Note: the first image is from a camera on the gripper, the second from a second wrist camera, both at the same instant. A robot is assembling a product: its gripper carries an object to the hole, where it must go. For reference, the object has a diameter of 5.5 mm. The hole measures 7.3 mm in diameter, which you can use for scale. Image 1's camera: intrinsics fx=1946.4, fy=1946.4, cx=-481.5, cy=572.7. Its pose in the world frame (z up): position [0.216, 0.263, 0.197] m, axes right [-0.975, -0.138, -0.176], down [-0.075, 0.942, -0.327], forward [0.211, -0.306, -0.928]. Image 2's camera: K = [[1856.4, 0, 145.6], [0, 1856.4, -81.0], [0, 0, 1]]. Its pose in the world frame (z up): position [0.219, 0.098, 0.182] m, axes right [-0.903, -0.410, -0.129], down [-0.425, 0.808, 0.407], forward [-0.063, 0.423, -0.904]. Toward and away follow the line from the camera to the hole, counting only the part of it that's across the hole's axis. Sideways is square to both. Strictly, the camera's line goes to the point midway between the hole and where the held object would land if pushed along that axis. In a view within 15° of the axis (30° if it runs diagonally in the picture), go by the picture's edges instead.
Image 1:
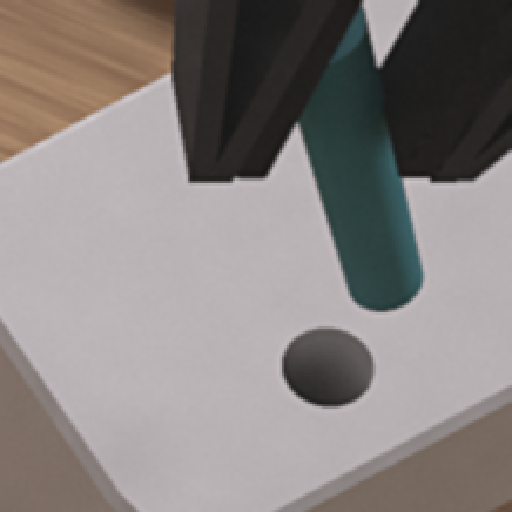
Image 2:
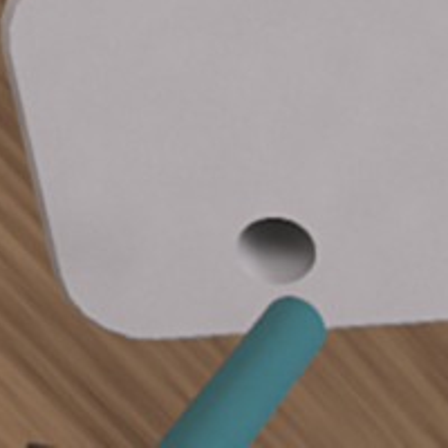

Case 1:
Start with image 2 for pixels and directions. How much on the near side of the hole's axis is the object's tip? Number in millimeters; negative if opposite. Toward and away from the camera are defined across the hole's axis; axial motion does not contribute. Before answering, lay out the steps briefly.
Image 2: tip at (294, 325), hole at (275, 251)
Image 1: tip at (385, 279), hole at (327, 367)
Let g be the gap along the axis, d the offset away from image 2's camera, and s the offset to the right in image 2
s ≈ 2.3 mm
In image 2 it looks 5.9 mm out along the axis: 0.56 g + 0.83 d - 0.01 s = 5.9
In image 1 it looks 7.7 mm out along the axis: 0.46 g - 0.65 d + 0.61 s = 7.7
Solving: g = 12.2 mm, d = -1.1 mm
Answer: 1.1

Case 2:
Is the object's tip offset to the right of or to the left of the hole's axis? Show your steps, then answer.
Tip at (294, 325), hole at (275, 251)
Gap along the axis ≈ 12.1 mm
Pushed straight in, it lands at (302, 244)
Its miss has a component of 25.6 px right
Scale that way ≈ 11.12 px/mm
Offset = 25.6 / 11.12 = 2.3 mm
Answer: Right

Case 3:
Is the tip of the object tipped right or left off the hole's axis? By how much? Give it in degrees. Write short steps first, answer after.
Tip at (294, 325)
10 mm back along its center line: (251, 382)
If it were straight, that would be at (287, 402)
The difference has a component of 38.3 px left
At about 12.64 px/mm, that's 38.3 / 12.64 = 3.0 mm
Its tail end leans asin(3.0 / 10) = 17° that way, so its tip points right
Answer: 17 degrees right

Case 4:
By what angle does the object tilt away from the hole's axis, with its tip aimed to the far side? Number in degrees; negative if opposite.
6
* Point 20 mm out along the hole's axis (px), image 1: (385, 251)
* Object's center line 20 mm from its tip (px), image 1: (351, 151)
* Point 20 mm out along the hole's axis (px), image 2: (259, 392)
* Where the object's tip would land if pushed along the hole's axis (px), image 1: (350, 348)

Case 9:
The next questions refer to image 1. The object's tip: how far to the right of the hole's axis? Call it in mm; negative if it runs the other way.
0.9

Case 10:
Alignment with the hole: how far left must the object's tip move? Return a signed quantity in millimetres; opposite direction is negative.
0.9

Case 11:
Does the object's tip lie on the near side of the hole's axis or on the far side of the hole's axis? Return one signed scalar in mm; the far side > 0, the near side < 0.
2.4

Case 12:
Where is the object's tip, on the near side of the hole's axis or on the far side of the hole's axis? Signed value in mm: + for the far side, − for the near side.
2.4
